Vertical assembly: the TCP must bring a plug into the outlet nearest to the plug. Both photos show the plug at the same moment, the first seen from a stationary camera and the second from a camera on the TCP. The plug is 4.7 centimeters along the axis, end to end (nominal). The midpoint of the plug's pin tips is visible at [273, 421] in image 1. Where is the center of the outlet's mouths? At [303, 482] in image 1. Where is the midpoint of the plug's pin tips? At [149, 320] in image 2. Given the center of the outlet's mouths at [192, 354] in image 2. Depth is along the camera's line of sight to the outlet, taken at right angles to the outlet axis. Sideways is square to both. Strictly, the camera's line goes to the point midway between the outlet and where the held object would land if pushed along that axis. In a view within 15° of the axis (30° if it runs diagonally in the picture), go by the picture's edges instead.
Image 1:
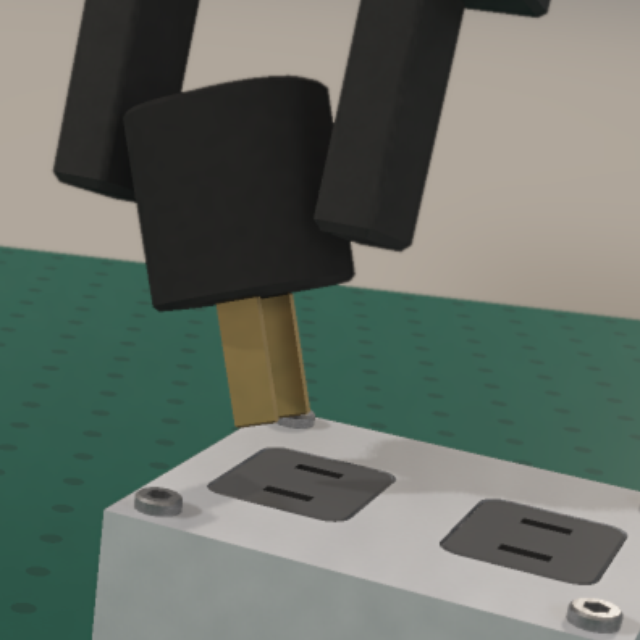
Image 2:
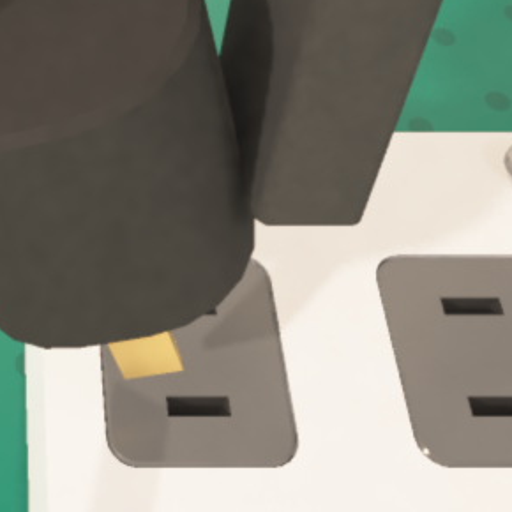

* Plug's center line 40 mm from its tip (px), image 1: [232, 148]
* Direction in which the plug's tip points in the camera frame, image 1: [0.16, 0.98, 0.11]
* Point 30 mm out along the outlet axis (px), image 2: [249, 224]
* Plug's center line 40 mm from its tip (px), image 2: [43, 71]
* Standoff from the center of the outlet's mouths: 0.79 cm
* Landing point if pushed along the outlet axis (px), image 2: [139, 349]
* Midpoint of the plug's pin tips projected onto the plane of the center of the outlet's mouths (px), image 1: [267, 471]
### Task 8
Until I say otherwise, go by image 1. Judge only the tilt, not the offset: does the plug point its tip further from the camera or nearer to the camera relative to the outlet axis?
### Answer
Nearer
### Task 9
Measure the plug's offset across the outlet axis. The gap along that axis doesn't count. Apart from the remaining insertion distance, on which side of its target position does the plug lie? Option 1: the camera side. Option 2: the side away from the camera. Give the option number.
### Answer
2
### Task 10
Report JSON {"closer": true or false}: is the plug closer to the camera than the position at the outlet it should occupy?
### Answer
{"closer": false}
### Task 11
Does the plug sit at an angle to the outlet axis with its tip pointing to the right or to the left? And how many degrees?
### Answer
Right, 16°
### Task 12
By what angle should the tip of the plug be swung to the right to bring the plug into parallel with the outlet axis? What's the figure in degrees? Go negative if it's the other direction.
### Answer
-16
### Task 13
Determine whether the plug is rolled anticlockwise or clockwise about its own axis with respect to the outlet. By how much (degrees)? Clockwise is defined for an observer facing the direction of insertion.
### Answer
0°
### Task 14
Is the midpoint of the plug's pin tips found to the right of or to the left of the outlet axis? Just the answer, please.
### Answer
Left
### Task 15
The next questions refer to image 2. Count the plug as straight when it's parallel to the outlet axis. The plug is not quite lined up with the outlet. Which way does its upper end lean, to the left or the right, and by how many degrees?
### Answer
To the left, 21°
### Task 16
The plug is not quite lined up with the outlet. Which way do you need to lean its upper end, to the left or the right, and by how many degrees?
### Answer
To the right, 21°
